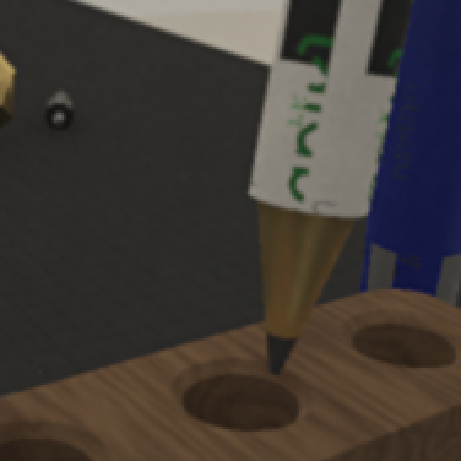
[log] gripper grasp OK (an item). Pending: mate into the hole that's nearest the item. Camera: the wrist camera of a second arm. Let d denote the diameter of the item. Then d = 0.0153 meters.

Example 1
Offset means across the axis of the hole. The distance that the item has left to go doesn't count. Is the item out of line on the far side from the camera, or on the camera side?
On the far side from the camera, 2 mm.

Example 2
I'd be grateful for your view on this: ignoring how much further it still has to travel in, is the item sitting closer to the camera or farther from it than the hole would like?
farther

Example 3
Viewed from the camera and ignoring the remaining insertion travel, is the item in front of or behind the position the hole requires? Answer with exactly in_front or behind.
behind

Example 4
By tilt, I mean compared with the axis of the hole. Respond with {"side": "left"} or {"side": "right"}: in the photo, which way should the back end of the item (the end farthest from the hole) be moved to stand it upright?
{"side": "left"}

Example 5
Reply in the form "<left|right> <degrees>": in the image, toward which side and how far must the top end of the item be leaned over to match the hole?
left 5

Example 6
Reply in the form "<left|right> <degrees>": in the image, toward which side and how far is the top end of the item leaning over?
right 5

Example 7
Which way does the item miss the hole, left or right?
right

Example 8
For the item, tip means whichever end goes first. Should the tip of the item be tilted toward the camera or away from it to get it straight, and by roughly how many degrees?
Away from the camera, 9°

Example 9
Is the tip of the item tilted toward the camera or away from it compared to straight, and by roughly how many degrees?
Toward the camera, 9°
